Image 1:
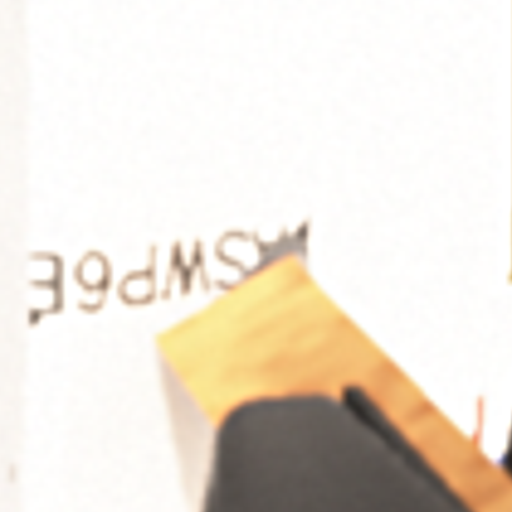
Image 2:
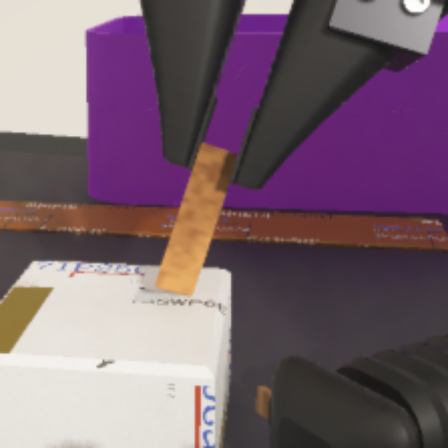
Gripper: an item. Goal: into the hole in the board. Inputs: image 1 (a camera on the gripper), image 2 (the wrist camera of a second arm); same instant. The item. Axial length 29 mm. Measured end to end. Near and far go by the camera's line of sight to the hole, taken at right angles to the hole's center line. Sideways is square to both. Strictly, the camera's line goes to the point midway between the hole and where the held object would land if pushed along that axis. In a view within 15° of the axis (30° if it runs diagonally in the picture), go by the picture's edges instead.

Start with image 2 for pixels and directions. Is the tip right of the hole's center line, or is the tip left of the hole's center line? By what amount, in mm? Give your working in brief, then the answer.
Tip at (168,289), hole at (150,295)
Gap along the axis ≈ 1.3 mm
Pushed straight in, it lands at (168,295)
Its miss has a component of 17.9 px right
Scale that way ≈ 5.23 px/mm
Offset = 17.9 / 5.23 = 3.4 mm
Final answer: right, 3.4 mm
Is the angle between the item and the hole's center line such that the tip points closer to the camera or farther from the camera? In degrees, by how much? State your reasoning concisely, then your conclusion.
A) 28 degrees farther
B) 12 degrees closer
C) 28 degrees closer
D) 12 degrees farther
If it were straight, the item would be seen about 70° from end-on
It's seen about 82° from end-on
Its back end leans 82 - 70 = 12° farther from the camera, so its tip points closer to the camera
Final answer: B
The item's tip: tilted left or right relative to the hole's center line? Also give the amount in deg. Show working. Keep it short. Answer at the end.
Tip at (168,289)
20 mm back along its center line: (200,189)
If it were straight, that would be at (167,187)
The difference has a component of 33.4 px right
At about 5.3 px/mm, that's 33.4 / 5.3 = 6.3 mm
Its back end leans asin(6.3 / 20) = 18° that way, so its tip points left
Final answer: left, 18 degrees
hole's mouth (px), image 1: (270,306)
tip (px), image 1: (235,328)
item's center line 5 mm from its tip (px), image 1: (269,369)
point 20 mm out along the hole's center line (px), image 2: (149,194)
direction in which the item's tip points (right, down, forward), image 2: [-0.31, 0.95, 0.01]
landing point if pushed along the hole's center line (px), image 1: (220,324)
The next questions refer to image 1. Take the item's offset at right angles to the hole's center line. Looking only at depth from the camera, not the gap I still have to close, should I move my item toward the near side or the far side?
Toward the far side.
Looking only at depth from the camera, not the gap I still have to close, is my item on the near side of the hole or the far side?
It's on the near side.
